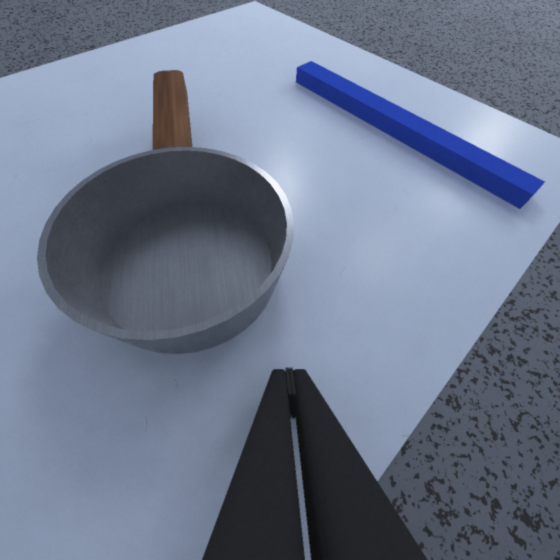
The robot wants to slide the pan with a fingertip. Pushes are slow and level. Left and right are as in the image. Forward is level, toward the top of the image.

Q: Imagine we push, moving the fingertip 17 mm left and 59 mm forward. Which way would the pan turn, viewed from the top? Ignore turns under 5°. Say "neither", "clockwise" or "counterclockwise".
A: counterclockwise

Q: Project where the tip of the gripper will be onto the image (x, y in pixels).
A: (257, 274)

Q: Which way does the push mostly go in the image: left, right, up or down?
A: up
